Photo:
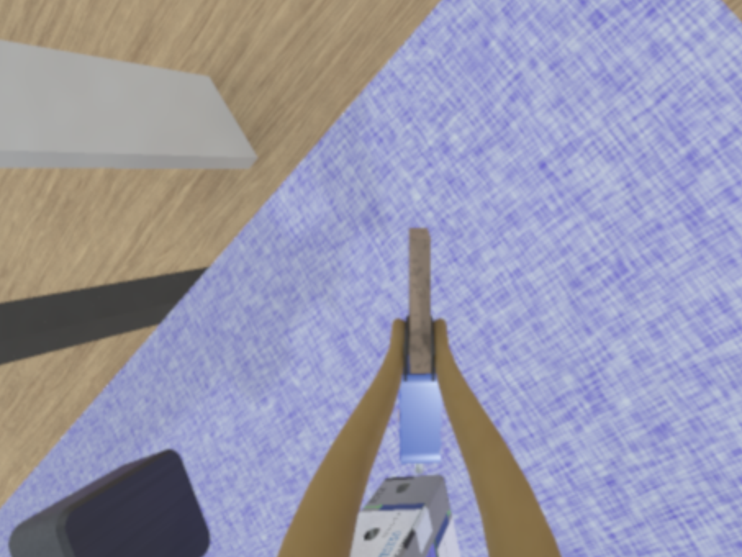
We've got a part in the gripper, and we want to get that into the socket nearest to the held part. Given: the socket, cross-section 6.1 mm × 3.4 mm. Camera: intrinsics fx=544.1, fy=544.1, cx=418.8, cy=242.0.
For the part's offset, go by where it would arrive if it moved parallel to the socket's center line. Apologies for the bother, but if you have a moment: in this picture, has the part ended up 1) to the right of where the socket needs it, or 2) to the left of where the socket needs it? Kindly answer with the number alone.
1
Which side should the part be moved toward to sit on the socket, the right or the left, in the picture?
left
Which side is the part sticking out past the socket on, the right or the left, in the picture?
right
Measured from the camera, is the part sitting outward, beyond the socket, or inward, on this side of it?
Inward
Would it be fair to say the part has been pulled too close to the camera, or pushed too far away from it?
pulled
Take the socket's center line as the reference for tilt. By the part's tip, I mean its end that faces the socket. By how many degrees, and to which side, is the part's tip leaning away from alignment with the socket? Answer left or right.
10 degrees, left
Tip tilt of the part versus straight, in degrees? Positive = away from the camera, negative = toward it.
+15°
